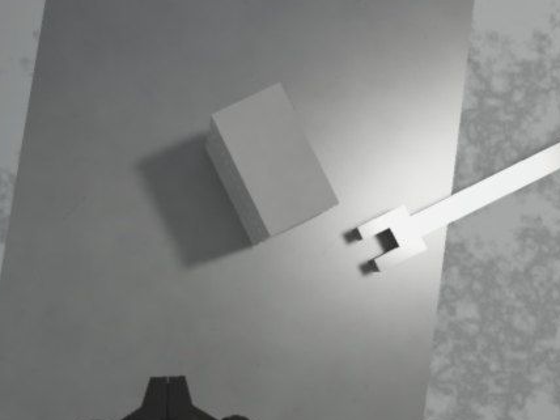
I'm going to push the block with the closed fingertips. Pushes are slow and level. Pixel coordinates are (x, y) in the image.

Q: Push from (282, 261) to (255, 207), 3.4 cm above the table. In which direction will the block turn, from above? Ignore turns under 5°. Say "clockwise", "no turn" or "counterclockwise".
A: clockwise

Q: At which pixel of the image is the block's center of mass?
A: (265, 172)
